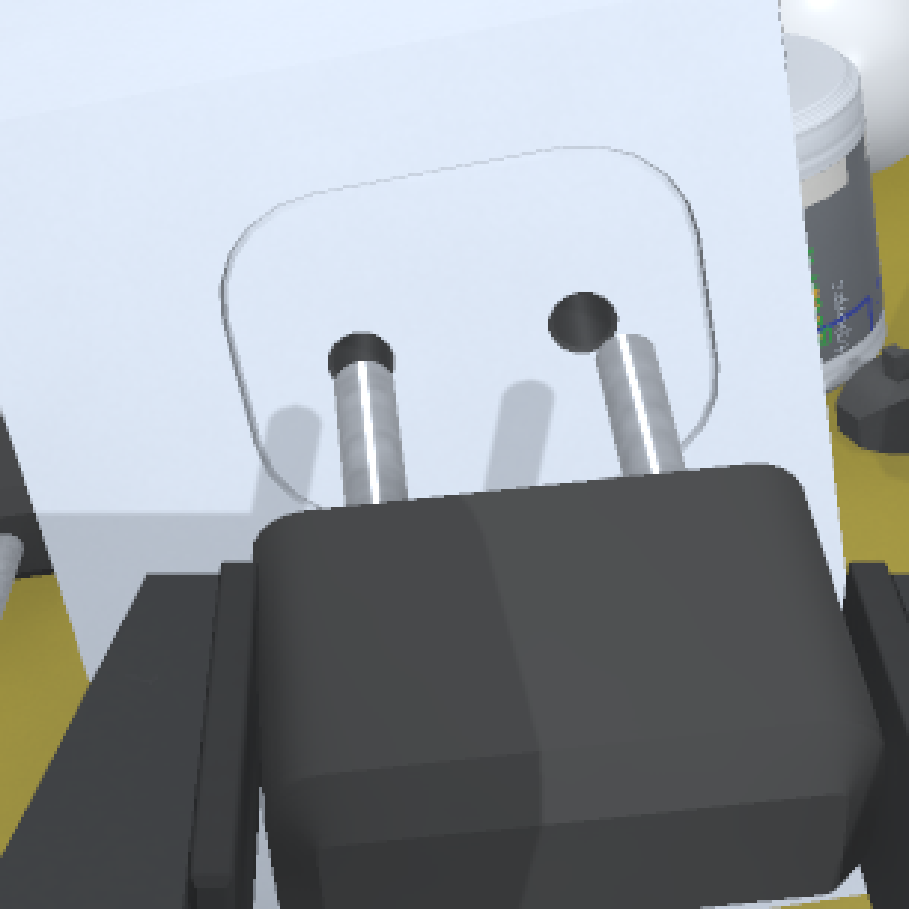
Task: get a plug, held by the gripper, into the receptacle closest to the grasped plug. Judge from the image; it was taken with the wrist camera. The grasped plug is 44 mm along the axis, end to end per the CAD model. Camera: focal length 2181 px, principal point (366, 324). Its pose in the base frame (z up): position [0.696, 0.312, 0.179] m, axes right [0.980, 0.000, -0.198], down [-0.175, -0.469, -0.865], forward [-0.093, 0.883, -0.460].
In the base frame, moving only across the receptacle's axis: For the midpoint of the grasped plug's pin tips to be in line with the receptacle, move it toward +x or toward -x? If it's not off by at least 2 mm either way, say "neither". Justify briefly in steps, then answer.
Move to the right ≈ -1.5 mm, along [1.00, 0.00, -0.09]
Move further from the camera ≈ 10.8 mm, along [-0.09, 0.00, -1.00]
x: -1.5 × 1.0 + 10.8 × -0.09 = -2.5 mm
=> -x
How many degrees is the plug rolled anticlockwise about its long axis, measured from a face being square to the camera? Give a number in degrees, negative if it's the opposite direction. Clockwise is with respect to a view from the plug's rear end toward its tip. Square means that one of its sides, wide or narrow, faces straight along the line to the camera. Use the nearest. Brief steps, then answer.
Across its tip, its midline runs from (334, 382) to (652, 348)
Square to the camera, that would run from (336, 393) to (652, 337)
So it's rolled about 5° clockwise
=> -5
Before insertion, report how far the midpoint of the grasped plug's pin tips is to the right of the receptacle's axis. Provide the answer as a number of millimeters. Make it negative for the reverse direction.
1.5
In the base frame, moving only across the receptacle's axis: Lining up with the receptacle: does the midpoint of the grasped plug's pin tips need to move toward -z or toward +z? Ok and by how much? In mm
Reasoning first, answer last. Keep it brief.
Move to the right ≈ -1.5 mm, along [1.00, 0.00, -0.09]
Move further from the camera ≈ 10.8 mm, along [-0.09, 0.00, -1.00]
z: -1.5 × -0.09 + 10.8 × -1.0 = -10.7 mm
=> -z, 10.7 mm
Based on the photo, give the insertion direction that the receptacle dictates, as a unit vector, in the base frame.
[0.00, 1.00, 0.00]
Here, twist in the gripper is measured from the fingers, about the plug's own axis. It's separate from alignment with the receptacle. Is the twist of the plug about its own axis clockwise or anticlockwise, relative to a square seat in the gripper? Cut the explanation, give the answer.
anticlockwise
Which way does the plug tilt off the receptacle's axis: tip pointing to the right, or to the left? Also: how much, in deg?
left, 3°
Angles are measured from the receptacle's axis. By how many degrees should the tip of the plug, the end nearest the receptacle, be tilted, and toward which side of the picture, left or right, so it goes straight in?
3° to the right
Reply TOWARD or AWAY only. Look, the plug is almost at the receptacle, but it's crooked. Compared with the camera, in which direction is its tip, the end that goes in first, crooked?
TOWARD
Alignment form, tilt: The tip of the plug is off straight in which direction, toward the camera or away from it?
The tip is off straight by 12° toward the camera.
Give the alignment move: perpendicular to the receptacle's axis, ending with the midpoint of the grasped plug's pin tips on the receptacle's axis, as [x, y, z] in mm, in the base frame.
[-2.5, 0.0, -10.7]
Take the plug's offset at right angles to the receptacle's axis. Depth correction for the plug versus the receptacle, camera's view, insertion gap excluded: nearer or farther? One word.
farther
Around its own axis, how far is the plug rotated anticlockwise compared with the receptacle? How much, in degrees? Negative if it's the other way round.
-7
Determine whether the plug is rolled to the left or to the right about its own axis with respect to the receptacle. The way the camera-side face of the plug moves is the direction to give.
right
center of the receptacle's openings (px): (471, 342)
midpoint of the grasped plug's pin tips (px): (493, 365)
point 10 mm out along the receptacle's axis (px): (477, 401)
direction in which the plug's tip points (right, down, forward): [-0.07, -0.64, 0.76]
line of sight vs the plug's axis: 42°
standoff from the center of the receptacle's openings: 23.7 mm
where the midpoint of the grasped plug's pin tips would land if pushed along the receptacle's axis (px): (479, 225)
